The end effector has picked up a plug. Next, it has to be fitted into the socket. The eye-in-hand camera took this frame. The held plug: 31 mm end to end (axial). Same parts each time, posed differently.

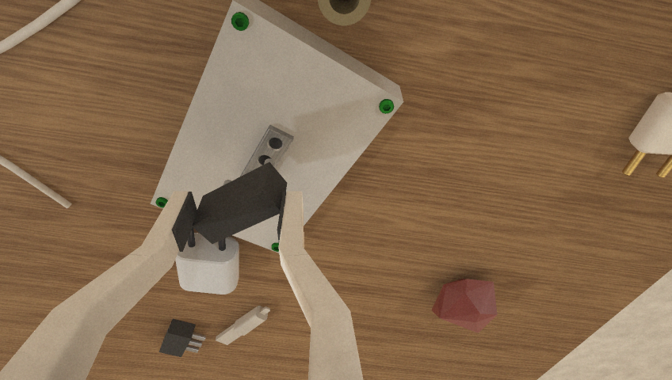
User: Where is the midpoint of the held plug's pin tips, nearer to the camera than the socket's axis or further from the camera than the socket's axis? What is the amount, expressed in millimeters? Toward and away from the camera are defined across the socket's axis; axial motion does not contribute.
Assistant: 0 mm
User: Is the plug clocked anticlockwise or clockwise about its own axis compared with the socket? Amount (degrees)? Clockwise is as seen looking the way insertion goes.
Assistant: 28 deg clockwise
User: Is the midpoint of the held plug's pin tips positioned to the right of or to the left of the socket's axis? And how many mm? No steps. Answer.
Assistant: 6 mm left
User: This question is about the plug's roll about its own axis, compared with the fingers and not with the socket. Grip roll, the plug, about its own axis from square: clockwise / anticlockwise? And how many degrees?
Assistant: 30 deg anticlockwise
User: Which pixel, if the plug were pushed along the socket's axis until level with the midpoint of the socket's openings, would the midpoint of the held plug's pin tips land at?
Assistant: (253,157)
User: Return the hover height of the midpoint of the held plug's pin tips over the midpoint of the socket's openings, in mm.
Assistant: 12

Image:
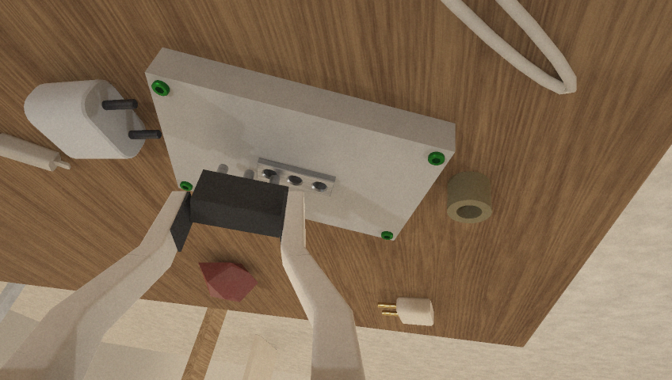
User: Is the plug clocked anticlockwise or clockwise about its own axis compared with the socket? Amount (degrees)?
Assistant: 4 deg clockwise
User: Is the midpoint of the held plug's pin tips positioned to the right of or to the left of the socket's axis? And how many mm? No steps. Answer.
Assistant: 21 mm left
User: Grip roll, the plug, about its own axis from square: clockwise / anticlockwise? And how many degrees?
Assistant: 15 deg clockwise
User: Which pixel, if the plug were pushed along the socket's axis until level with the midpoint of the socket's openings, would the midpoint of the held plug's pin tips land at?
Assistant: (250,169)
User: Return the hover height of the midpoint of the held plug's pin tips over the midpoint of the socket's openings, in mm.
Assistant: 2
